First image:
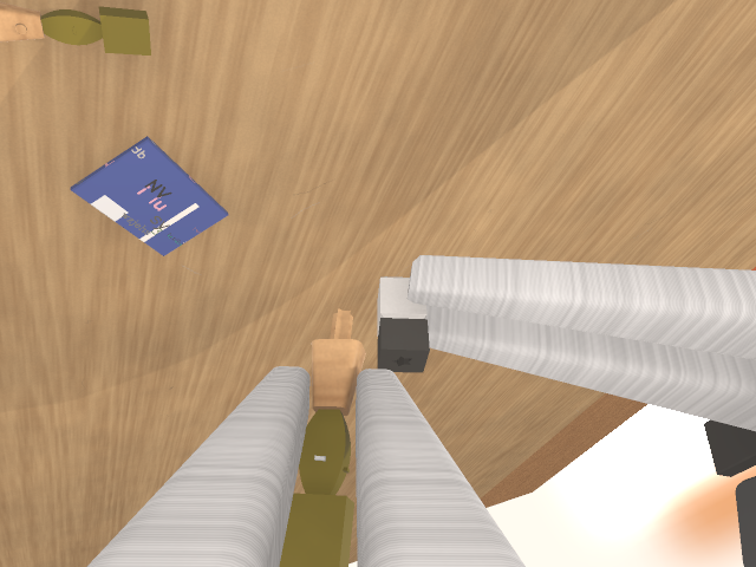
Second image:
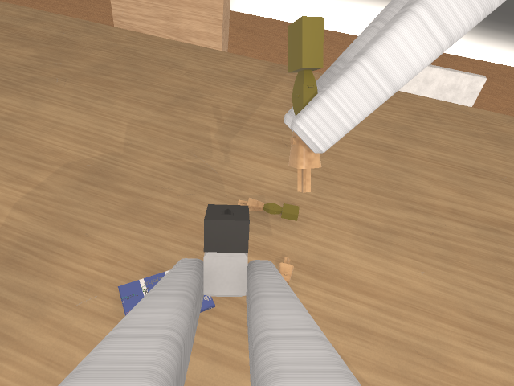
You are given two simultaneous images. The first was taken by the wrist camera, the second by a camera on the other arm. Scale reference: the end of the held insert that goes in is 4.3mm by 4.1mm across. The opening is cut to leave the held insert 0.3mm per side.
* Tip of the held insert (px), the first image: (343, 313)
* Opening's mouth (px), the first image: (402, 361)
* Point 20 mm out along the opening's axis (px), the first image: (405, 438)
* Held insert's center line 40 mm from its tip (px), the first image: (316, 516)
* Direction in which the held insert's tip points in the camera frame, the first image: [0.08, -0.83, 0.55]
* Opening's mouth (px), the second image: (227, 212)
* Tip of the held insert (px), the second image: (304, 191)
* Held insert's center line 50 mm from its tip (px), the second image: (304, 23)
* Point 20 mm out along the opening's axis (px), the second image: (229, 139)
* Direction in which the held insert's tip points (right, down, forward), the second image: [0.03, 0.97, 0.22]
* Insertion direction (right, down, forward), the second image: [-0.05, 0.95, 0.29]
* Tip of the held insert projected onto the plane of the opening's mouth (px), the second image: (303, 197)
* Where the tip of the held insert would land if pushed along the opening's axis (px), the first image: (344, 305)
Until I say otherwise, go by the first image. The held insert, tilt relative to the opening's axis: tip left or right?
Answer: Right
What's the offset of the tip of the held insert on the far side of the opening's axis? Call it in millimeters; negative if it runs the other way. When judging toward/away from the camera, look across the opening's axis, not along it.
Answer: -25
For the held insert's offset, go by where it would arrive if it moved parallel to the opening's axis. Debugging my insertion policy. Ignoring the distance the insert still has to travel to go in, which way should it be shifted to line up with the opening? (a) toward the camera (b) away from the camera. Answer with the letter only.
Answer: b
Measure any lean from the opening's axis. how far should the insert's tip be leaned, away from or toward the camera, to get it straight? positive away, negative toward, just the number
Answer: +4.0°
